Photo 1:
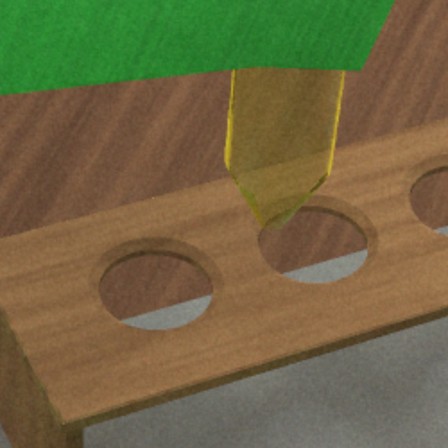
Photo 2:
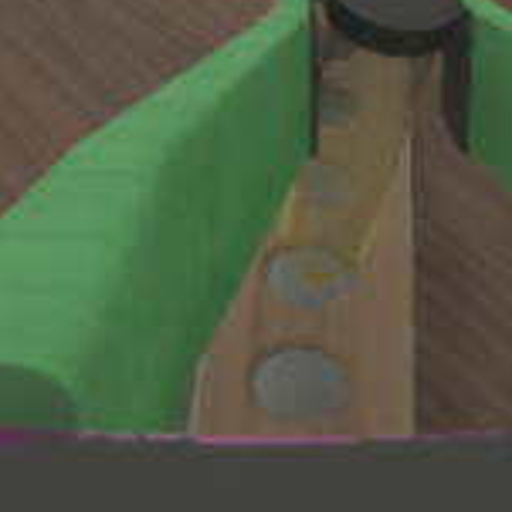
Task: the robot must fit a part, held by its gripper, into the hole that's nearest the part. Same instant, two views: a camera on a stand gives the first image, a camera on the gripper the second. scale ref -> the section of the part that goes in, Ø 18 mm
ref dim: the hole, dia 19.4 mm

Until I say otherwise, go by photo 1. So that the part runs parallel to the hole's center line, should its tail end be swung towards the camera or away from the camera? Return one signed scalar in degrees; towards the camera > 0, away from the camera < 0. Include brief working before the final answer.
Lower end at [271, 220]
30 mm back along its center line: [285, 102]
If it were straight, that would be at [282, 88]
The difference has a component of 13.3 px towards the camera
At about 3.98 px/mm, that's 13.3 / 3.98 = 3.3 mm
Its tail end leans asin(3.3 / 30) = 6° that way, so its lower end points away from the camera
=> -6
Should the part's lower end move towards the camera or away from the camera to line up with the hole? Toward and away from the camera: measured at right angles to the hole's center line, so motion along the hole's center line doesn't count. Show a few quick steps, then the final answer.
Photo 1: lower end at [271, 220], hole at [313, 238]
Photo 2: lower end at [311, 281], hole at [309, 271]
Let g be the gap along the axis, d the offset away from photo 1's camera, and s the offset to the right in photo 1
s ≈ -7.6 mm
In photo 1 it looks 2.4 mm out along the axis: 0.72 g + 0.69 d + 0.01 s = 2.4
In photo 2 it looks 0.8 mm across the axis (right is positive): -0.88 d + 0.48 s = 0.8
Solving: g = 8.3 mm, d = -5.1 mm
=> Away
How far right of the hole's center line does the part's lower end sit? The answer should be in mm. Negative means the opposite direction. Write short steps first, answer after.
Lower end at [271, 220], hole at [313, 238]
Gap along the axis ≈ 8.2 mm
Pushed straight in, it lands at [268, 254]
Its miss has a component of 43.9 px left
Scale that way ≈ 5.74 px/mm
Offset = 43.9 / 5.74 = 7.6 mm
=> -7.6
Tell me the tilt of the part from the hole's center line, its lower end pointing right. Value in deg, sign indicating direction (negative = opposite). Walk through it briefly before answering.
Lower end at [271, 220]
30 mm back along its center line: [285, 102]
If it were straight, that would be at [282, 88]
The difference has a component of 4.4 px right
At about 6.12 px/mm, that's 4.4 / 6.12 = 0.7 mm
Its tail end leans asin(0.7 / 30) = 1° that way, so its lower end points left
=> -1
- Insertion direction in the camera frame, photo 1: [-0.11, 0.76, 0.64]
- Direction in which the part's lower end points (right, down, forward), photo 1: [-0.13, 0.68, 0.72]
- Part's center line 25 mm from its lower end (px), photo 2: [332, 210]
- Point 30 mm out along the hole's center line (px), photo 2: [317, 183]
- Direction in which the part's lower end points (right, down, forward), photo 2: [-0.15, 0.75, 0.65]
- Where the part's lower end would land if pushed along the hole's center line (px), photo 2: [309, 302]
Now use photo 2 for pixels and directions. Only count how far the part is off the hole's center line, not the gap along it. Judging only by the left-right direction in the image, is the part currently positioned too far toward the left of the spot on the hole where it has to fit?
No
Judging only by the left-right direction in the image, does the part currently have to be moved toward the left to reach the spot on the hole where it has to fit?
Yes
